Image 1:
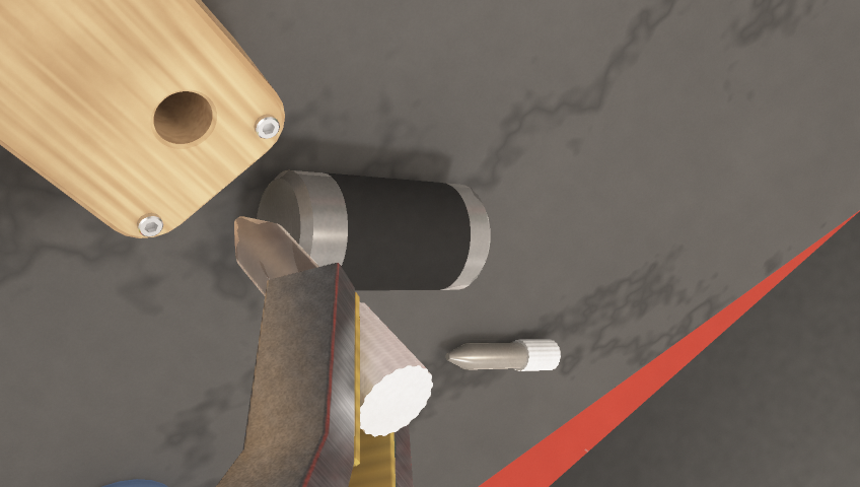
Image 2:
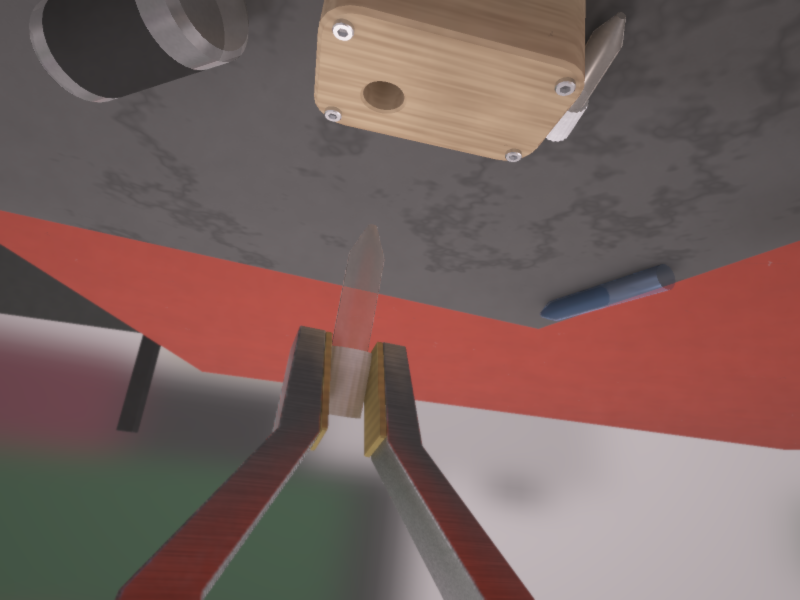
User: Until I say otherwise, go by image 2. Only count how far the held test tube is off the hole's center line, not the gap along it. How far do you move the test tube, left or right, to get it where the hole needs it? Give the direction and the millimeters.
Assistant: 2.0 mm left

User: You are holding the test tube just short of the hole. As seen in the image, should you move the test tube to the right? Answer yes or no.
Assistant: No

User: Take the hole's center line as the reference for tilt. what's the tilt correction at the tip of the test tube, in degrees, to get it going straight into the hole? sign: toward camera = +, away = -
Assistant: -6.6°

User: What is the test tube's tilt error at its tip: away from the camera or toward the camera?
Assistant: The tip is off by 6.6° toward the camera.

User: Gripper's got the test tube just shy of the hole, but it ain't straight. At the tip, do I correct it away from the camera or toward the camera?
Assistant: Away

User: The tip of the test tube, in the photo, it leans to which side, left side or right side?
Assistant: right
